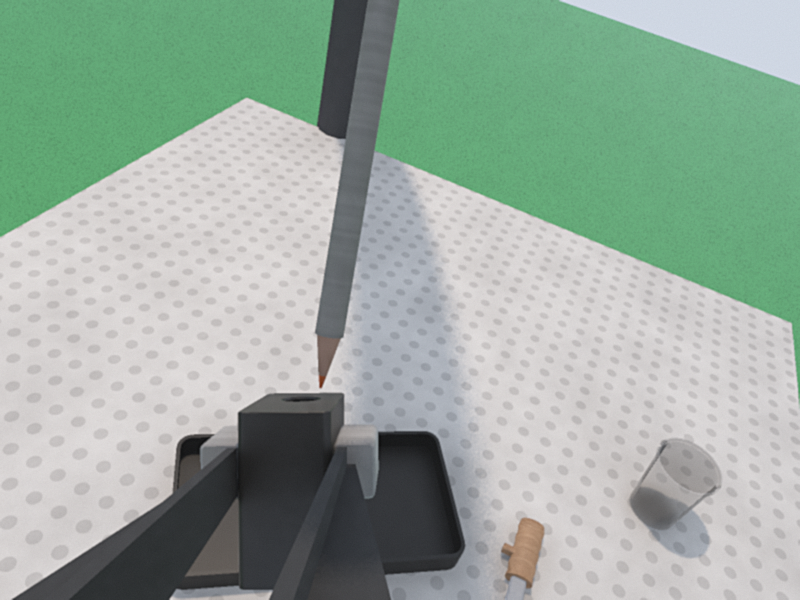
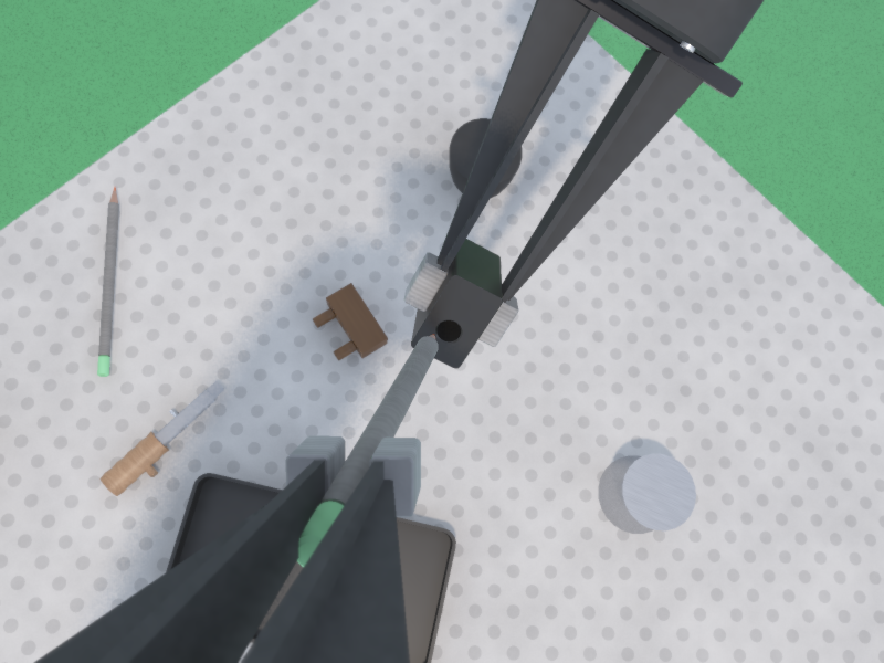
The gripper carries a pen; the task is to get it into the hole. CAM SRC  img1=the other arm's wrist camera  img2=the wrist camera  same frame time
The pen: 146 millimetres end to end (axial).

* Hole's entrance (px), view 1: (301, 399)
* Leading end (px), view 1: (320, 388)
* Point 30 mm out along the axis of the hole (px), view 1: (300, 284)
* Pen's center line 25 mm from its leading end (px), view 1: (335, 296)
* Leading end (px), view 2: (434, 334)
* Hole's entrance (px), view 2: (448, 332)
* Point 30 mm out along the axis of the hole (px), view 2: (444, 374)
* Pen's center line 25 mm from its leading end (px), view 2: (422, 355)
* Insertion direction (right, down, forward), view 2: [0.05, -0.48, 0.87]
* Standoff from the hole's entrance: 2.5 mm
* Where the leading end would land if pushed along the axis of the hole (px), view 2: (434, 331)
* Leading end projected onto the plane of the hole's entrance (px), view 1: (320, 397)

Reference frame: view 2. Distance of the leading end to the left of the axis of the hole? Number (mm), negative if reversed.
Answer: 5.4

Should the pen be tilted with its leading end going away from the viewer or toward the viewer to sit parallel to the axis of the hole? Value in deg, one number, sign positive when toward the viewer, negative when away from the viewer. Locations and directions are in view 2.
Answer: 12

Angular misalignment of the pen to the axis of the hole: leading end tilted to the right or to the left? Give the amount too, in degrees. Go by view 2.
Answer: 7° right

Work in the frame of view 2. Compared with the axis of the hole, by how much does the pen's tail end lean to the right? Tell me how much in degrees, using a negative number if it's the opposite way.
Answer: -7

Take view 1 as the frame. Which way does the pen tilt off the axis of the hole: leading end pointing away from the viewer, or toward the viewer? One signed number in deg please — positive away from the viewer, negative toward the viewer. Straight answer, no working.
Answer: 10

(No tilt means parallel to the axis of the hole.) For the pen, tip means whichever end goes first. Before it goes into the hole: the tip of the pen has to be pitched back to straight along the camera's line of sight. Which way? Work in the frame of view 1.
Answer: Toward the lens
